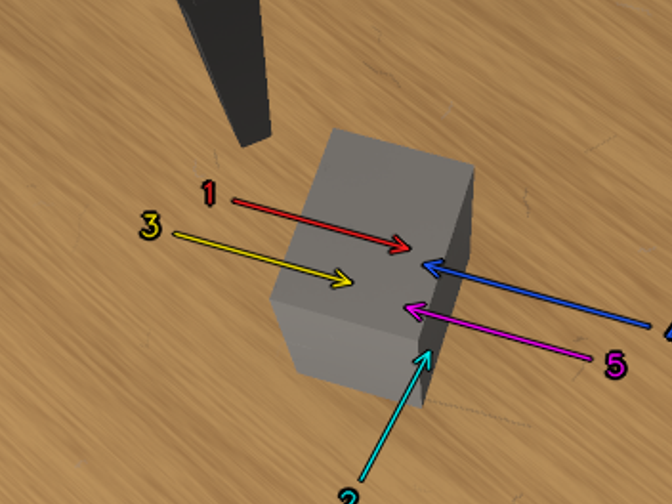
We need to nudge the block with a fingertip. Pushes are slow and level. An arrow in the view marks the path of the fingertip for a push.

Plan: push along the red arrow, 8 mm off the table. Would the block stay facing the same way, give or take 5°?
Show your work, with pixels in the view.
The push goes from (234, 200) to (407, 248).
In the view, it goes mostly right.
The center of mass is at (380, 275). Projected to the push's height, it's at (383, 301).
The push's line passes above the center of mass.
Pushing right, above the center of mass, turns it clockwise.
Answer: No.
